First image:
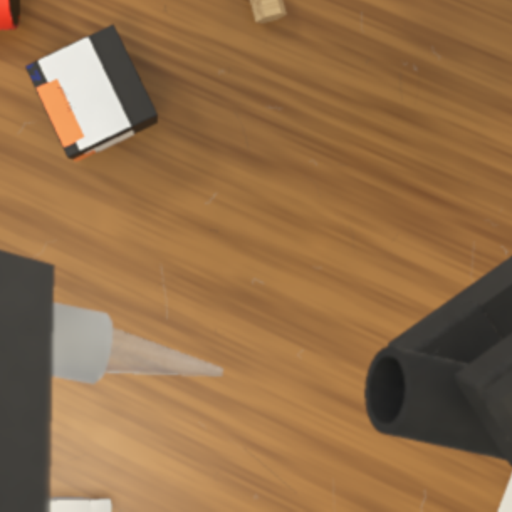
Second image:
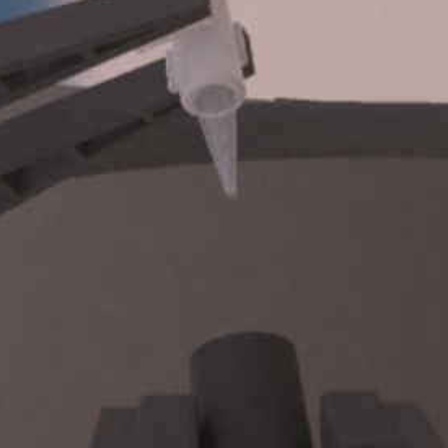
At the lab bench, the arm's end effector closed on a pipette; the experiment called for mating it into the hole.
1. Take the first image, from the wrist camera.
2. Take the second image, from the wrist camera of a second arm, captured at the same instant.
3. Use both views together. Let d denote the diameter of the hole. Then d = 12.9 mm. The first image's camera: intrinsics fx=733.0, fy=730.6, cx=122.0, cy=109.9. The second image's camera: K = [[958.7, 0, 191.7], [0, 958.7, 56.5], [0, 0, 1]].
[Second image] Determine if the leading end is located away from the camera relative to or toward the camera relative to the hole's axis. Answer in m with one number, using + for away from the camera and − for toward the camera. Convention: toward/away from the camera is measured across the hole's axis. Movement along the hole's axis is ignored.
0.0041
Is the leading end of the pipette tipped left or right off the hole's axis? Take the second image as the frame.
Right
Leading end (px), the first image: (221, 371)
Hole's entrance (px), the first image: (386, 389)
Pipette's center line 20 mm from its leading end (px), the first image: (121, 352)
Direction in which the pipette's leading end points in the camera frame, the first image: [0.96, 0.24, 0.16]
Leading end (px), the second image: (231, 195)
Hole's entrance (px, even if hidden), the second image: (242, 358)
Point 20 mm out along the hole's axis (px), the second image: (227, 245)
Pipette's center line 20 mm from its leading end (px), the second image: (216, 112)
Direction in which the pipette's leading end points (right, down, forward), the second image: [0.12, 0.70, -0.70]
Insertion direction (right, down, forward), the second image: [0.09, 0.71, -0.69]
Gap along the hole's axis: 0.0328 m
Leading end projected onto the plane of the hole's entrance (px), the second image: (256, 369)
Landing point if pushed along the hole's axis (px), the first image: (376, 405)
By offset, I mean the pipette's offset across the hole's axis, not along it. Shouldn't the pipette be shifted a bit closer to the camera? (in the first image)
Yes
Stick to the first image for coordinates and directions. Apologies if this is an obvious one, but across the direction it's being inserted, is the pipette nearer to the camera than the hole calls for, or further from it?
further
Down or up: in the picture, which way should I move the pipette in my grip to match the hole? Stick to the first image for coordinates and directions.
up
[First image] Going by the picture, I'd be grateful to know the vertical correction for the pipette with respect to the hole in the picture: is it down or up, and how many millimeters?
Up, 3.4 mm
